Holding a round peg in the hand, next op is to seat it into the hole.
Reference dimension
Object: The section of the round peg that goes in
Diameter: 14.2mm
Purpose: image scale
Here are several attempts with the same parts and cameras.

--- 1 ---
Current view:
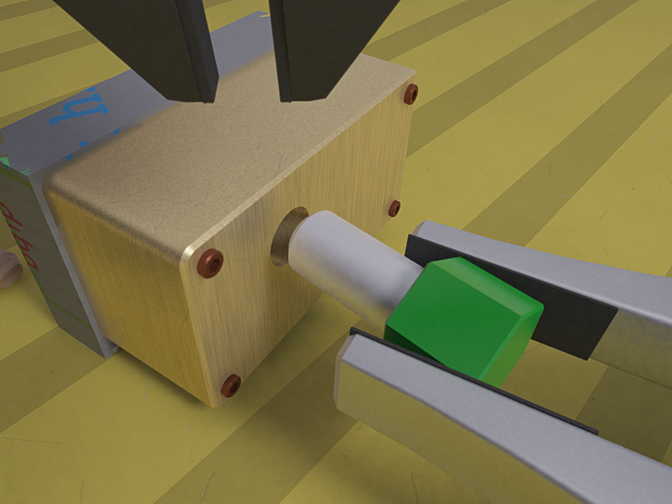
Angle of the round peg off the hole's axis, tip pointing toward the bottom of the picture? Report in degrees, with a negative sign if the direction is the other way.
-7

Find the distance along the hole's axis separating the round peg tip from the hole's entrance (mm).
6

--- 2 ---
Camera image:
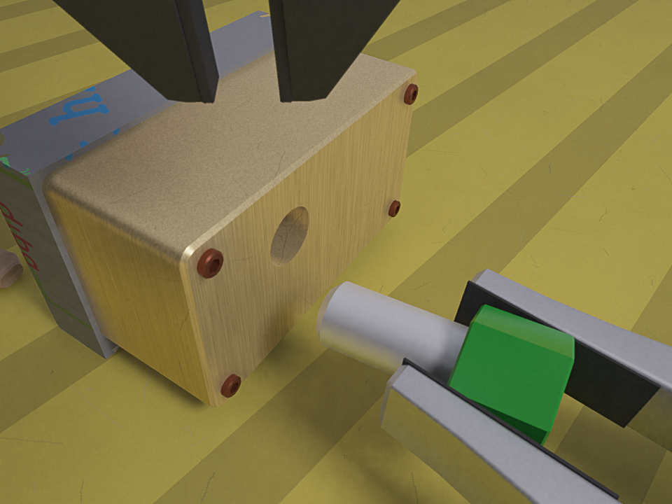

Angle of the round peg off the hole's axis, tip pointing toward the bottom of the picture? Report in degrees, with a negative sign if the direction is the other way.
5

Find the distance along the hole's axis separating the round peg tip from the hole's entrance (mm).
15

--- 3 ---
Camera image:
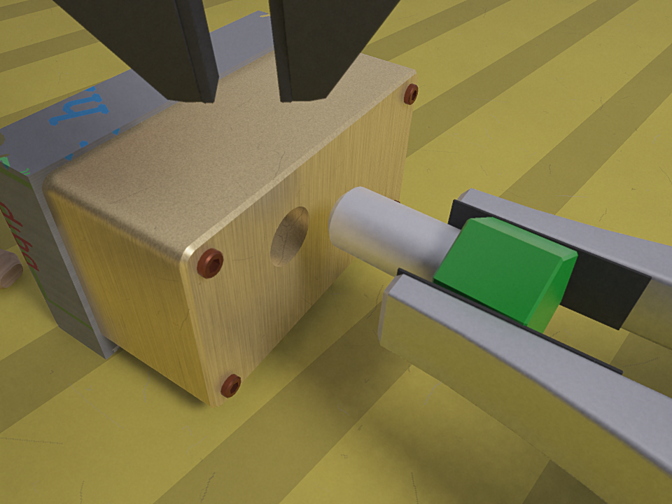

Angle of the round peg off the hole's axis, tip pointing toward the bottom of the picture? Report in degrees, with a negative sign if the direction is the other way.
-2

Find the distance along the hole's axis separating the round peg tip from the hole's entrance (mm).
8

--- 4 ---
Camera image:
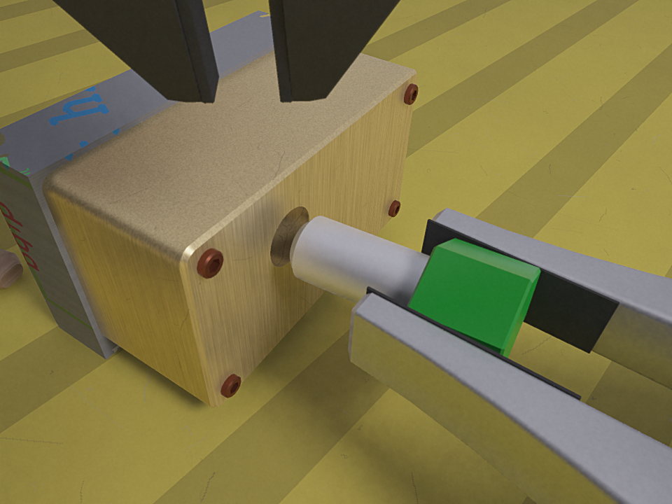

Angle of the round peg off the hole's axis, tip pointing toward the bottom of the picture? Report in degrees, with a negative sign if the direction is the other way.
3

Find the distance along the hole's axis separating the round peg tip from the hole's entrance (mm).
4

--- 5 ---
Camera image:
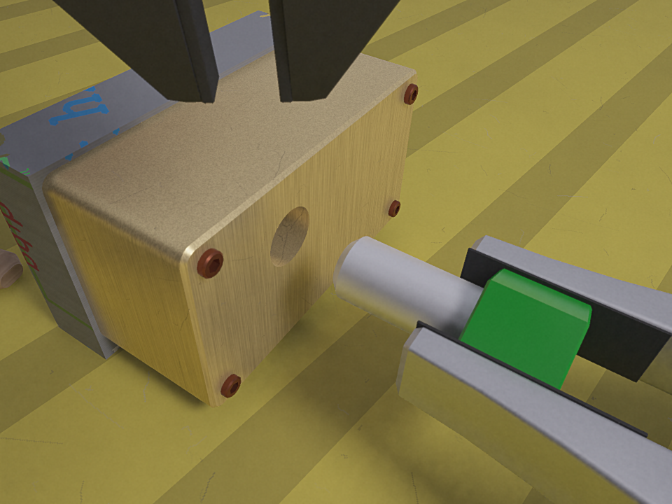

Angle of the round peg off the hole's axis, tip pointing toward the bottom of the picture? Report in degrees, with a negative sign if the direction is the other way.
0

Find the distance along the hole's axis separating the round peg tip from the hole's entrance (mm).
14

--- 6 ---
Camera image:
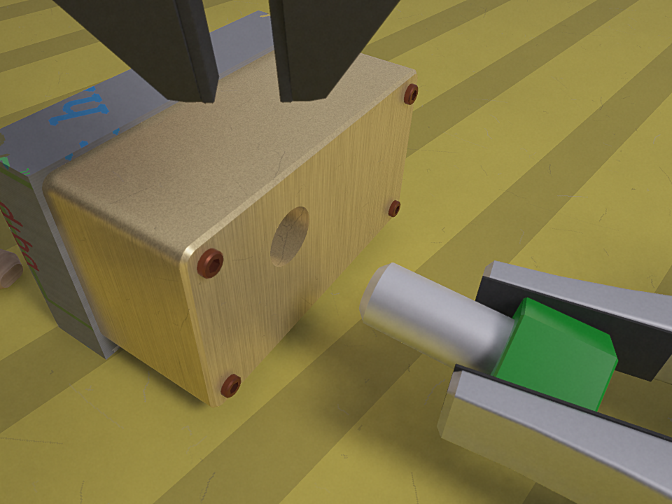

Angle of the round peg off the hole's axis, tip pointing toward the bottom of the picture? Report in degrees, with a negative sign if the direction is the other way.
0

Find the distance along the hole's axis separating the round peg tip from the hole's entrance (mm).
21

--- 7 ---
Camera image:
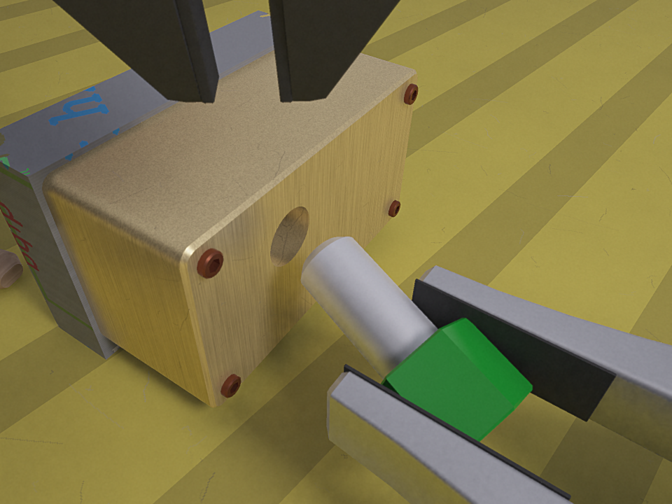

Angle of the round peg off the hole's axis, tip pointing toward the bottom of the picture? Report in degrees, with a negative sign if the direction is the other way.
-21

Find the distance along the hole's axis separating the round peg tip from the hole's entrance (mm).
10

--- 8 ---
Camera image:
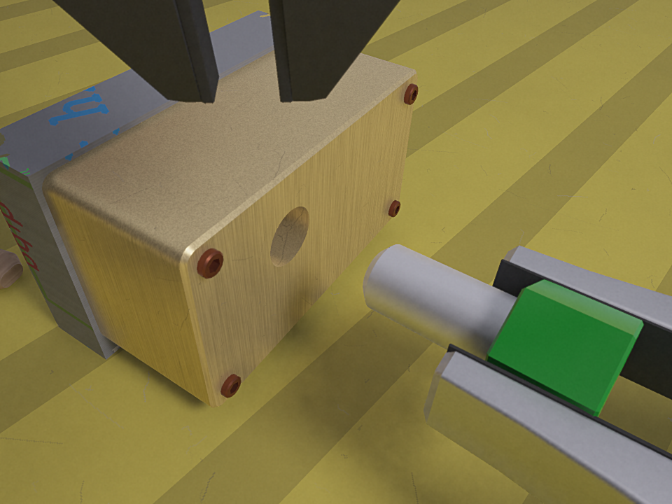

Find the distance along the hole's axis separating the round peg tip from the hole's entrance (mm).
22
